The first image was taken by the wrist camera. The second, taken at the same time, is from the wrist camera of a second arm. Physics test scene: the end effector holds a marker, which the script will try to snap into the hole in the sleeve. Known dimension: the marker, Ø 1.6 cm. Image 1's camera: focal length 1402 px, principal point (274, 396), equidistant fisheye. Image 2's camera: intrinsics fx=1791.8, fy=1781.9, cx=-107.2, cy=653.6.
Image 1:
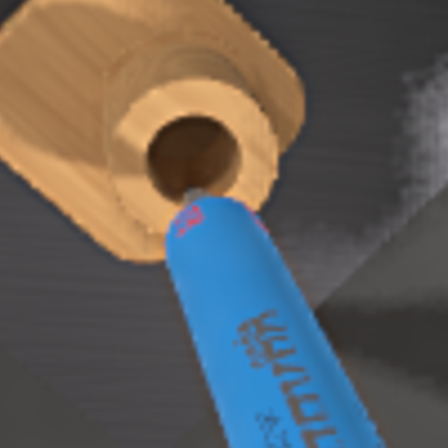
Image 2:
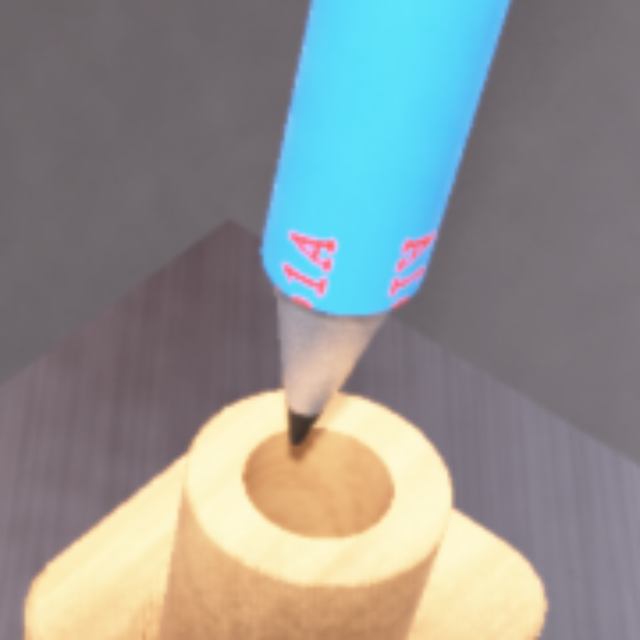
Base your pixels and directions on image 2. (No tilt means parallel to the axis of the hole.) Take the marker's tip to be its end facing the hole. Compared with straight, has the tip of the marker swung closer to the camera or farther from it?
farther

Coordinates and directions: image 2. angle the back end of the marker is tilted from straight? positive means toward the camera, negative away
+2°

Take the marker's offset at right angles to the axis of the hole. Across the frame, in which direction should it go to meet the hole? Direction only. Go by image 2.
right

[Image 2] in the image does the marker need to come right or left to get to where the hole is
right

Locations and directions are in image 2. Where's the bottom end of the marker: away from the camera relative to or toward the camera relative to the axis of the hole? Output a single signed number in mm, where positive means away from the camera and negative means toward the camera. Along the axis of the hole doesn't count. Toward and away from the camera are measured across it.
0
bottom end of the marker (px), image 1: (191, 189)
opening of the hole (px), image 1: (193, 161)
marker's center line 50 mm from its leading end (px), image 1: (238, 297)
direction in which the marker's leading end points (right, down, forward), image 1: [-0.19, -0.44, 0.88]
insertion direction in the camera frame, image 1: [-0.15, -0.44, 0.88]
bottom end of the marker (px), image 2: (295, 440)
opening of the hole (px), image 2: (318, 482)
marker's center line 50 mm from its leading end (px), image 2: (389, 76)
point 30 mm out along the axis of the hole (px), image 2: (368, 286)
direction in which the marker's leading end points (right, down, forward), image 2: [0.02, 0.55, 0.83]
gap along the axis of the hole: 6 mm
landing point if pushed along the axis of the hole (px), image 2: (287, 475)
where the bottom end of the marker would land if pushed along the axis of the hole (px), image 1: (188, 179)
